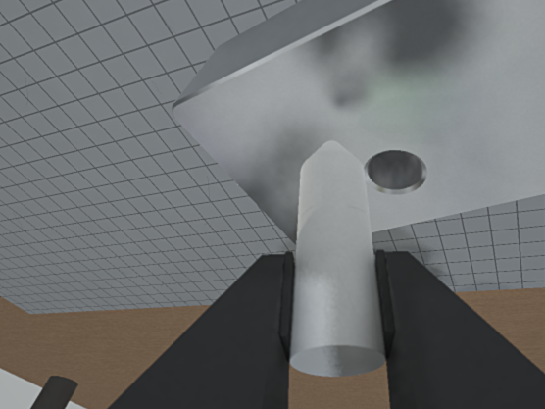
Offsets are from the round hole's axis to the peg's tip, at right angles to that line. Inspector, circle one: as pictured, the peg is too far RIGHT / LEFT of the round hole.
Left
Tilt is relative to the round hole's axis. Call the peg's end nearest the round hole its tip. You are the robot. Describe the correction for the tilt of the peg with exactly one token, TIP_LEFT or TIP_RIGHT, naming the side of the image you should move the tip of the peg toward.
TIP_RIGHT
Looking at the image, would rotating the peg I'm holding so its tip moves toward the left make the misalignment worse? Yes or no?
Yes
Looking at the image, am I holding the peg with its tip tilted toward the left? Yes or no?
Yes
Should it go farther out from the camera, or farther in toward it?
Farther out from the camera, 20.0 mm.
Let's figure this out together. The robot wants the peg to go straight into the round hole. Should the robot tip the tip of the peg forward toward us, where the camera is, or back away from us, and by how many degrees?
Back away from us, 3 degrees.
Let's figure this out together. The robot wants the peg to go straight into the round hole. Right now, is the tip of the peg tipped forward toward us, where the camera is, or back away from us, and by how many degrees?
Forward toward us, 3 degrees.
